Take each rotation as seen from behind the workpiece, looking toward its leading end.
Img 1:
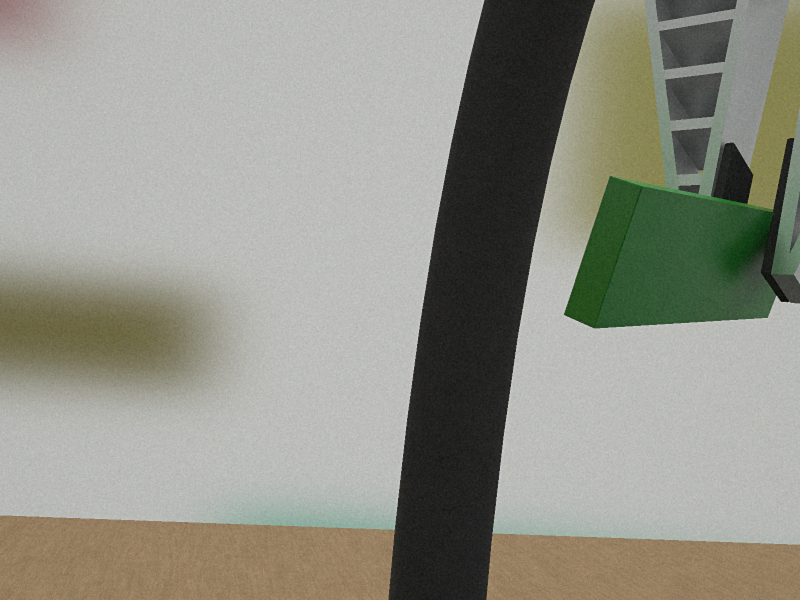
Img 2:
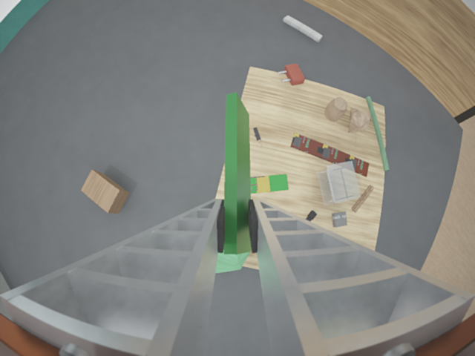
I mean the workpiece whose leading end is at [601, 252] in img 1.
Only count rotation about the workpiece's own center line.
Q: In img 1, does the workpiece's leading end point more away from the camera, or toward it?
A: toward
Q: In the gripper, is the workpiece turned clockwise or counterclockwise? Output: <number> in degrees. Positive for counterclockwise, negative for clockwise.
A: 19
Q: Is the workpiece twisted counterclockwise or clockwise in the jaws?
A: counterclockwise
